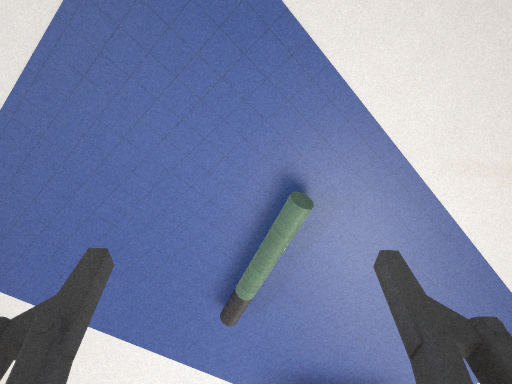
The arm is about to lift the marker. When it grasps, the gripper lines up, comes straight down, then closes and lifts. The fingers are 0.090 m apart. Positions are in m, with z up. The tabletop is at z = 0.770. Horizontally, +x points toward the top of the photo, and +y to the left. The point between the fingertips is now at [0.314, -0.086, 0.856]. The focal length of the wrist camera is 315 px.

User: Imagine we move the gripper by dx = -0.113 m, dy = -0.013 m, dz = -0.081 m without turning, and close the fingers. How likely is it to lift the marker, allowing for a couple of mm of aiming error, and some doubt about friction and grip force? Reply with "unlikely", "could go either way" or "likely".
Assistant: unlikely

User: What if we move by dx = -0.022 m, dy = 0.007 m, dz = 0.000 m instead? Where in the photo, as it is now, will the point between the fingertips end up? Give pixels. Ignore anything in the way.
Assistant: [227, 297]

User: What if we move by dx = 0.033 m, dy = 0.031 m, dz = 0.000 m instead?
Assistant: [130, 180]

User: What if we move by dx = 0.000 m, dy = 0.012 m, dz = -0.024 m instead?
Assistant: [216, 212]

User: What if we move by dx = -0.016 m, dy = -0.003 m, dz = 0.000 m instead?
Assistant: [255, 286]
